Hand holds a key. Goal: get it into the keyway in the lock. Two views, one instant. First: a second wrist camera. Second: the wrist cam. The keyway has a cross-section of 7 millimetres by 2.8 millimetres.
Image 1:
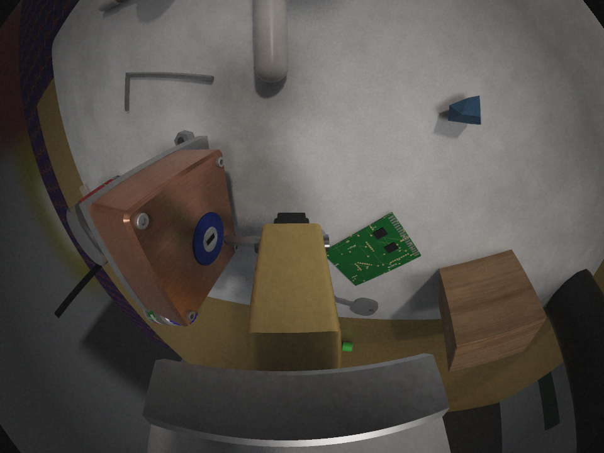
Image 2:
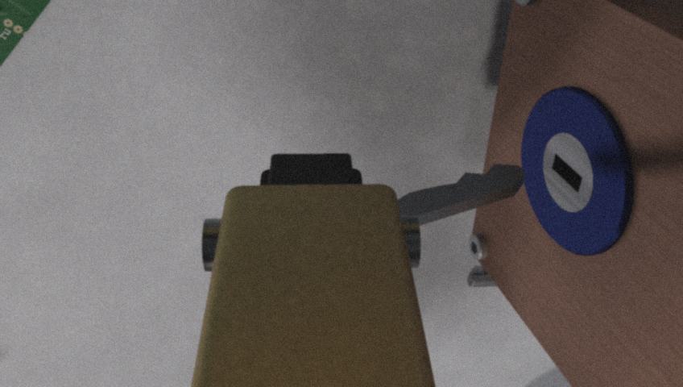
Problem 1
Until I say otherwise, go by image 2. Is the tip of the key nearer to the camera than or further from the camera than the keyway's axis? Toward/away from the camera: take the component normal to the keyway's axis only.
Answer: Further
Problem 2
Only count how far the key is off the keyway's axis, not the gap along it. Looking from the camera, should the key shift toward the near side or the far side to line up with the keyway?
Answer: Near side
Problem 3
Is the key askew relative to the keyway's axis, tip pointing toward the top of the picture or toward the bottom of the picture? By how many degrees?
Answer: 6° up
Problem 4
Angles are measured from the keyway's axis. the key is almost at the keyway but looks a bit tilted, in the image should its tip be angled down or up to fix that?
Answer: its tip should be angled down.
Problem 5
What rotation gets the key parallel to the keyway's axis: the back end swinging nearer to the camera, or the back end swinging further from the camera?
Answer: Nearer
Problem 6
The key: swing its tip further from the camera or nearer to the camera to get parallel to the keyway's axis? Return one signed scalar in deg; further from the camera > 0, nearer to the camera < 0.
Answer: 5
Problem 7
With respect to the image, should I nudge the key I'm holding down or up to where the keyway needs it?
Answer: down
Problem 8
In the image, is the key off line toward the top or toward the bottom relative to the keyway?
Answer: Toward the top
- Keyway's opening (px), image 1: [210, 239]
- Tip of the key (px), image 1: [224, 238]
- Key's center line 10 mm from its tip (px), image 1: [242, 240]
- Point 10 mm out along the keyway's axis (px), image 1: [228, 243]
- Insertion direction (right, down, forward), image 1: [-0.97, -0.15, 0.17]
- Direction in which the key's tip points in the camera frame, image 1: [-0.97, -0.03, 0.25]
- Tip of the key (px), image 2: [521, 174]
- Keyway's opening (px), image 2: [566, 172]
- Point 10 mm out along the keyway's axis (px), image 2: [509, 183]
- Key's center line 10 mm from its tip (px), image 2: [461, 192]
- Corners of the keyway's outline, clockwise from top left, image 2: [555, 153], [582, 177], [578, 193], [552, 168]
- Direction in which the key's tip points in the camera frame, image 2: [0.94, -0.28, 0.17]
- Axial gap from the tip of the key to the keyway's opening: 7 mm
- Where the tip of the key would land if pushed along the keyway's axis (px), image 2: [559, 167]
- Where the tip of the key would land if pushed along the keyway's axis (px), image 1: [212, 236]
